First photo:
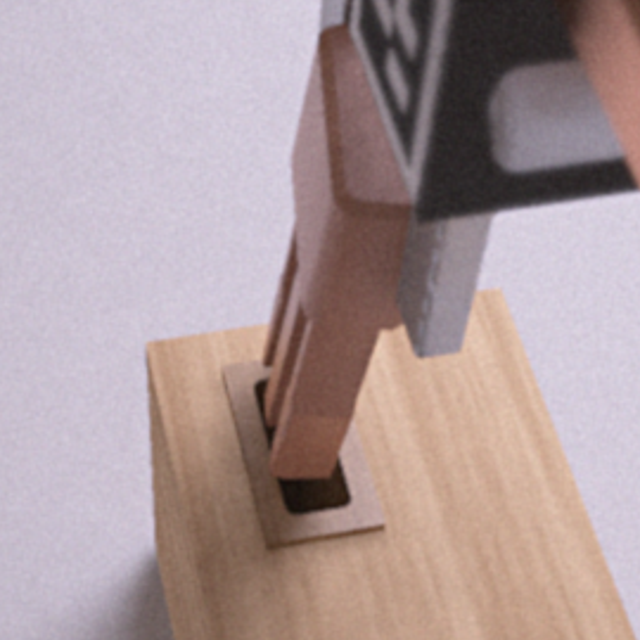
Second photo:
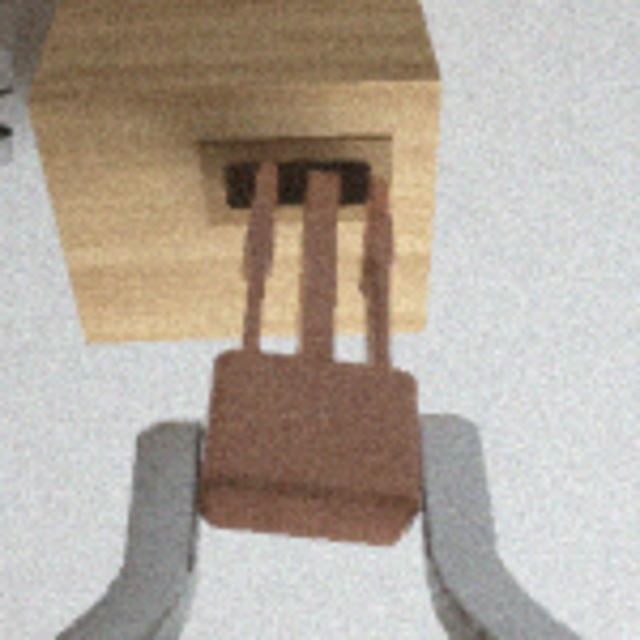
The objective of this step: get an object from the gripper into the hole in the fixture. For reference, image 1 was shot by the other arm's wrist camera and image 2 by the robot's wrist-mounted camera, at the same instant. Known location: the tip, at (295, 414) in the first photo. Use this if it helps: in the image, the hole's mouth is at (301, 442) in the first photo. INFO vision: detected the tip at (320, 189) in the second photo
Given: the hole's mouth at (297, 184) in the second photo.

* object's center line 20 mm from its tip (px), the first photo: (327, 304)
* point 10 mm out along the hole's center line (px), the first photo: (306, 387)
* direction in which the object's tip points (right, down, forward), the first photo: [-0.12, 0.49, 0.86]
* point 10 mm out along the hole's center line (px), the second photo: (299, 235)
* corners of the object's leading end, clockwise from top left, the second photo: (260, 161), (387, 178), (378, 216), (254, 200)
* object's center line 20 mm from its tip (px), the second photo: (316, 309)
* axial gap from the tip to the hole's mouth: 1.2 mm
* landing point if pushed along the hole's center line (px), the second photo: (320, 183)
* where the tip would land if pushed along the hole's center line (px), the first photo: (294, 421)
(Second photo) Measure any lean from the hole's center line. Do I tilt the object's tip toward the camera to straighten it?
No.
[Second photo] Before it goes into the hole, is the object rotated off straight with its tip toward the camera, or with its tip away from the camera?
It's rotated with its tip toward the camera.
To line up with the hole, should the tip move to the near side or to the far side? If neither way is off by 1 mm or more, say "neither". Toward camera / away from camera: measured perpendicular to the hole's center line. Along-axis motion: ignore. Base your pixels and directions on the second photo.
neither
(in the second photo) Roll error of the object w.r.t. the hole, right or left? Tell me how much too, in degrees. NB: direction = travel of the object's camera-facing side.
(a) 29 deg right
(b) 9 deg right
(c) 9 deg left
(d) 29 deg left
b
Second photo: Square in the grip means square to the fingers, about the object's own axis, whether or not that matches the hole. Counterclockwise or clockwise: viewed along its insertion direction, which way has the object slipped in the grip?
It has slipped clockwise in the grip.
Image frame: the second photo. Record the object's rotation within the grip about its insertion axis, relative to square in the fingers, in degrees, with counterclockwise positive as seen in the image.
-9°
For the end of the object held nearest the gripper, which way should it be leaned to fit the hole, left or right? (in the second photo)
right
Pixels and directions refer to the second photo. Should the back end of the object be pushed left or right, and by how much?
Right, 4°
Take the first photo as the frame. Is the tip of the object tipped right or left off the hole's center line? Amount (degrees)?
6 deg left
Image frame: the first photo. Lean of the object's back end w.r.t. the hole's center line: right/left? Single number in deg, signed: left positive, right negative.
-6
